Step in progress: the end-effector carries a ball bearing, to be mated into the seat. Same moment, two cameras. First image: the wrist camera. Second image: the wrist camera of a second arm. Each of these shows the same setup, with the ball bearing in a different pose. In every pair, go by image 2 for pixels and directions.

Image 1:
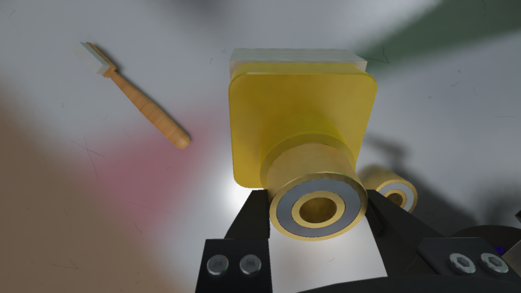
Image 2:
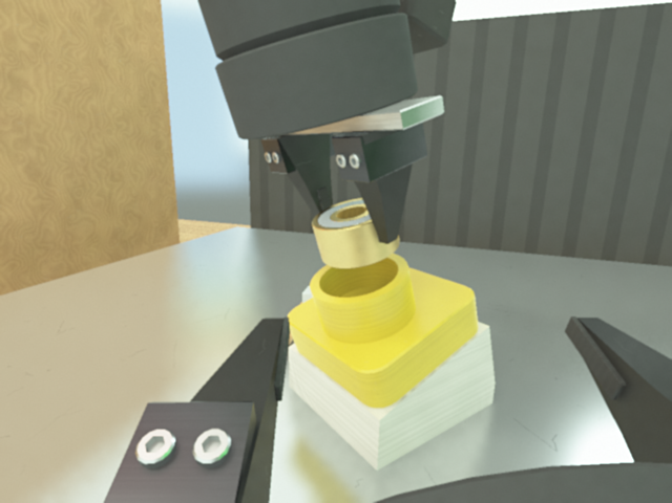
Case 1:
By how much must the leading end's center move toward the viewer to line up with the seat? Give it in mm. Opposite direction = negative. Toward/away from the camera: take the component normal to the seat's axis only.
5.5
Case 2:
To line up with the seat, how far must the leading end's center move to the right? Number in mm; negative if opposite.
-4.2

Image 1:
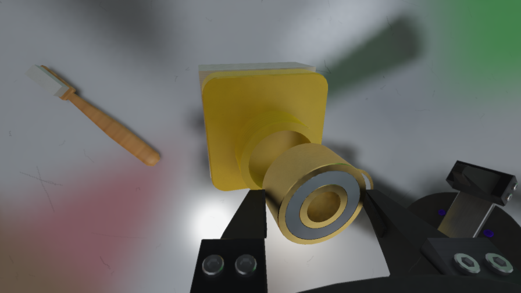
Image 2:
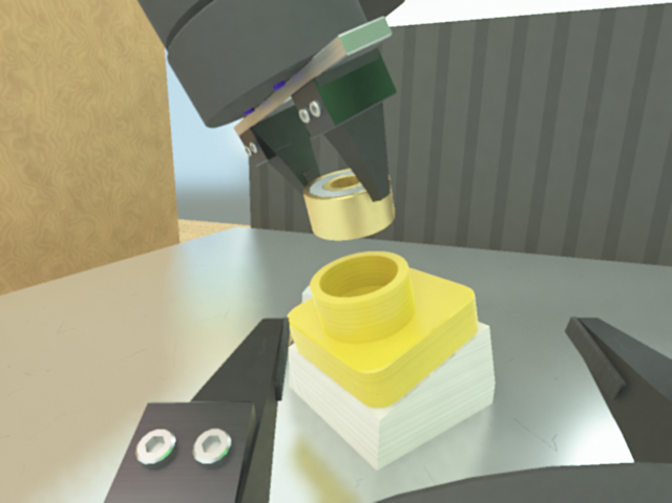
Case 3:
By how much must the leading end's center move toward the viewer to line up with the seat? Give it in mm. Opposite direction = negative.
2.5
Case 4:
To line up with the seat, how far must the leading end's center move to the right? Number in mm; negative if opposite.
-4.0

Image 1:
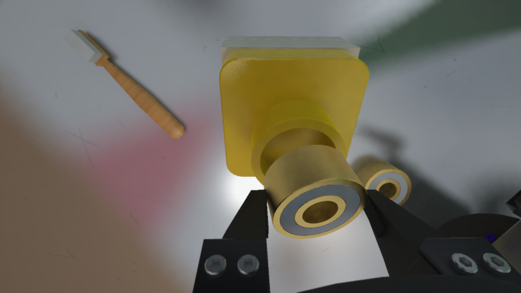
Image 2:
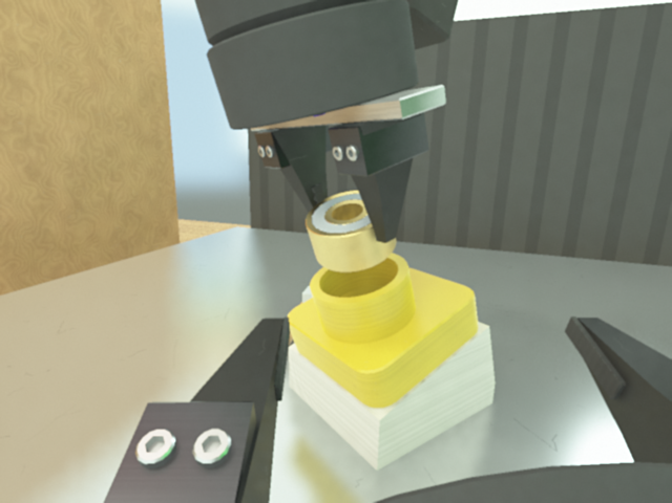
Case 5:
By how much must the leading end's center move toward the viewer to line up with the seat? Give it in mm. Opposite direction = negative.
0.7
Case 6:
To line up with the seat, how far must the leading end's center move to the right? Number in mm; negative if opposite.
-2.1

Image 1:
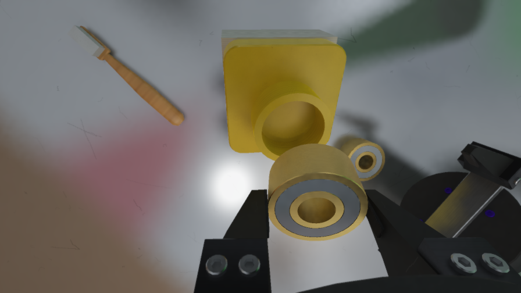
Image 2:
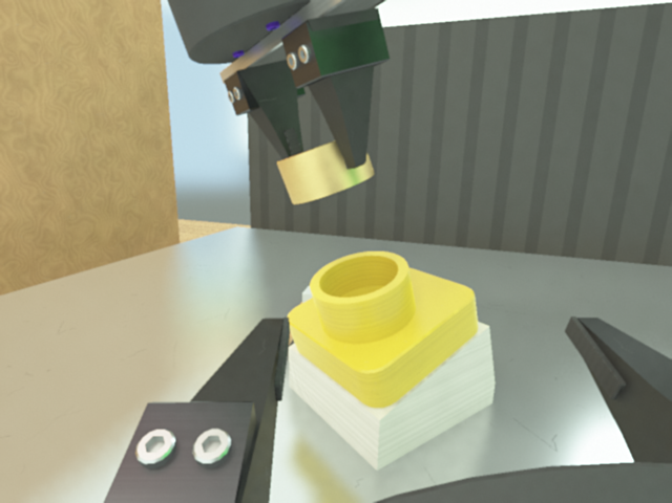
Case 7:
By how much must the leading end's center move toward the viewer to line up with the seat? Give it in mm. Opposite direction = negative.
2.1
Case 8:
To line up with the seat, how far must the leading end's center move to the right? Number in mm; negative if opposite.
1.4

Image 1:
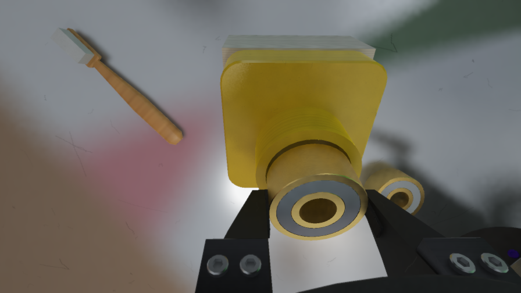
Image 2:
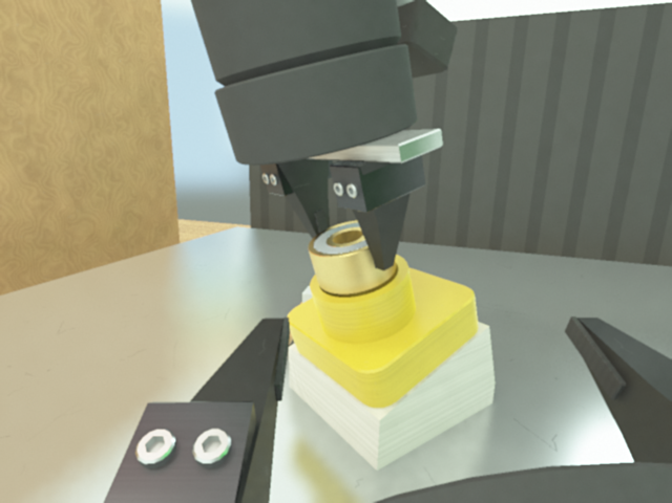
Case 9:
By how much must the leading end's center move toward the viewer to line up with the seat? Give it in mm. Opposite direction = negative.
-0.2
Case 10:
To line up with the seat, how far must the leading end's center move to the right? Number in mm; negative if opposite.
0.4
